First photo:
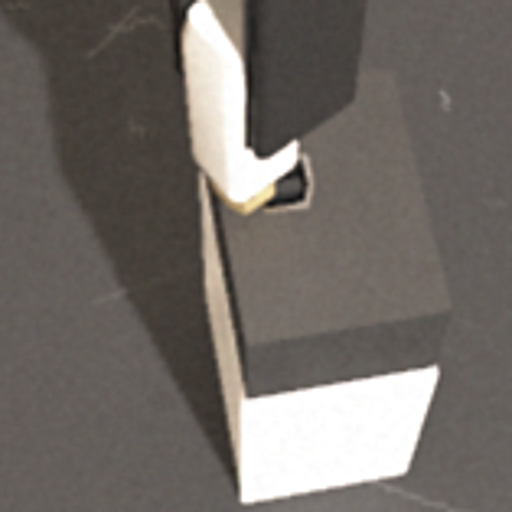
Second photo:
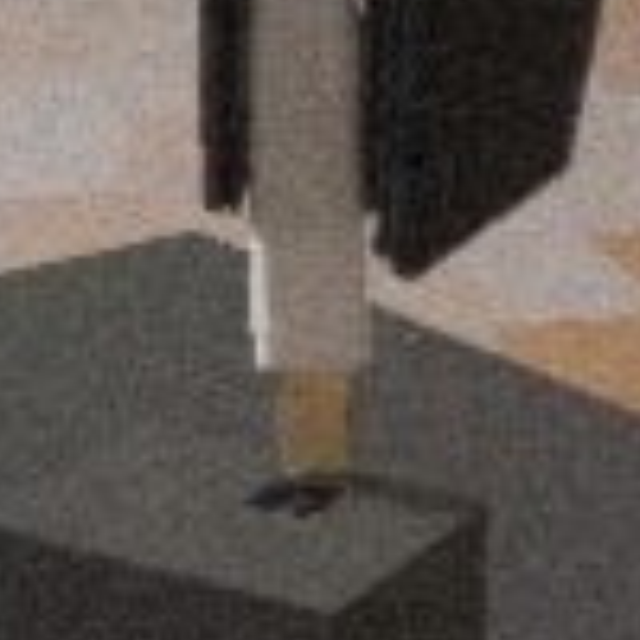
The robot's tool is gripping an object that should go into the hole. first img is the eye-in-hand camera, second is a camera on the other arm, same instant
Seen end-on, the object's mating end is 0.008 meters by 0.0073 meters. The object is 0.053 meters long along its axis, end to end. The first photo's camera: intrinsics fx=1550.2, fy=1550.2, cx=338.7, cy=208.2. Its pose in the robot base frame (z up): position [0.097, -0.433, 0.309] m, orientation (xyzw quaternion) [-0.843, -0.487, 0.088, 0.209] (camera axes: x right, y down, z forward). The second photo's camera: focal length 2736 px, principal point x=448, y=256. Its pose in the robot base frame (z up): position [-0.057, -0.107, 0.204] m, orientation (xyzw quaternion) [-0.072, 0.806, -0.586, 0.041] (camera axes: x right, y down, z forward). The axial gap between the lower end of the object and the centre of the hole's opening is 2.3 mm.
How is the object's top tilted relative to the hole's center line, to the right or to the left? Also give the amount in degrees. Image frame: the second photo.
left, 1°
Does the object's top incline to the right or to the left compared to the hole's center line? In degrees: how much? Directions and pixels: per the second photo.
left, 1°
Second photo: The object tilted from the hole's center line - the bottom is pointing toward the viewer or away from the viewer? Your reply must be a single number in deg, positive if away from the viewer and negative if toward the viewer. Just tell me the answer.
-2
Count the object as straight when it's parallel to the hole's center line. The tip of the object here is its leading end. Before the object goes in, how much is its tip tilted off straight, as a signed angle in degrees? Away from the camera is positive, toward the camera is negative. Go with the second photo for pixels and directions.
-2°
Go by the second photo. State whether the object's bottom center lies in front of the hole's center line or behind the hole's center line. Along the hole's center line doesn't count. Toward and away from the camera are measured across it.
behind
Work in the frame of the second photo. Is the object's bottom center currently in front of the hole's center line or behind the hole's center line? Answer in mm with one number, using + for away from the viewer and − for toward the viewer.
5.6
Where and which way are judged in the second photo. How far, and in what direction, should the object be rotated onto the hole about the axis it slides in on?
28 degrees clockwise
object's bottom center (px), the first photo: x=245, y=188
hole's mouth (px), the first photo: x=281, y=184
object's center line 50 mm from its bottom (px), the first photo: x=240, y=29
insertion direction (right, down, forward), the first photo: [-0.06, 0.44, 0.90]
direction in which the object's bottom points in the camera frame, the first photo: [-0.04, 0.40, 0.92]
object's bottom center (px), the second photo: x=315, y=459
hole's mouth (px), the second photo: x=293, y=499
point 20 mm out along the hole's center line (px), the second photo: x=293, y=324
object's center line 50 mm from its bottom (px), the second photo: x=304, y=9
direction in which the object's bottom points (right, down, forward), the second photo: [0.01, 0.96, 0.28]
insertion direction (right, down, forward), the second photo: [-0.02, 0.95, 0.31]
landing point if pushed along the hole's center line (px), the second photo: x=315, y=479
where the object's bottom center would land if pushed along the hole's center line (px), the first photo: x=245, y=195
